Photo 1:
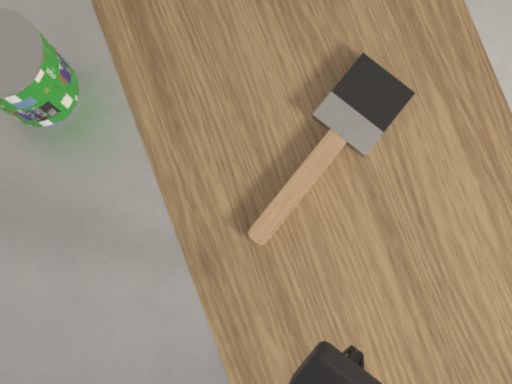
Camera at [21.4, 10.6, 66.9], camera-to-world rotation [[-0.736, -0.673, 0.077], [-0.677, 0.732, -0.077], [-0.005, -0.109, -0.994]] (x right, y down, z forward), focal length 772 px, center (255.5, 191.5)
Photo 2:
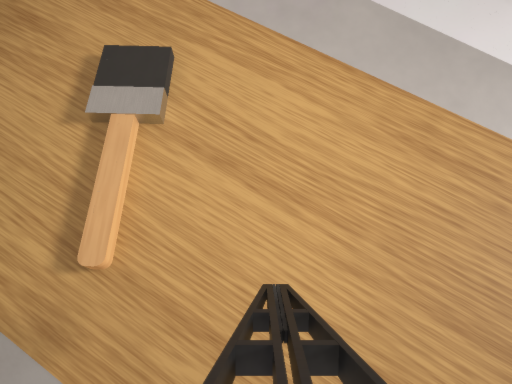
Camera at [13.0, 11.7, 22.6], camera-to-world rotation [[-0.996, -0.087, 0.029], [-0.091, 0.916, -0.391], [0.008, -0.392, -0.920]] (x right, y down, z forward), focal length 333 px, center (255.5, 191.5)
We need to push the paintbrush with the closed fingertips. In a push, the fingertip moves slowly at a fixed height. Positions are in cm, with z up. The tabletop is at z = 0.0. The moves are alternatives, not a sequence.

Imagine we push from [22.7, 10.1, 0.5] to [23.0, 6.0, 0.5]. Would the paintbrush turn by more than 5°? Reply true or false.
false

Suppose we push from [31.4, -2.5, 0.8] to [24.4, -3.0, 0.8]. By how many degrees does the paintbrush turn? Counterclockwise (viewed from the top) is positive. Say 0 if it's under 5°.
0

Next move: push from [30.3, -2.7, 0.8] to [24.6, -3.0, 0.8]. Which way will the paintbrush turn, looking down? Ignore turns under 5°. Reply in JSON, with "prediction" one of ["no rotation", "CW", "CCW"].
{"prediction": "no rotation"}
